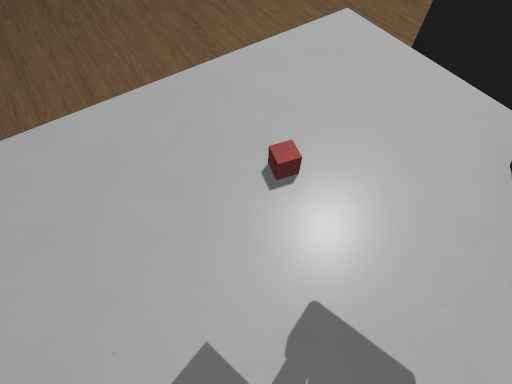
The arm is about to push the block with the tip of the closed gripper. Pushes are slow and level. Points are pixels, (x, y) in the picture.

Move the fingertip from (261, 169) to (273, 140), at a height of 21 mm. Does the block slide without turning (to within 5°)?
No.
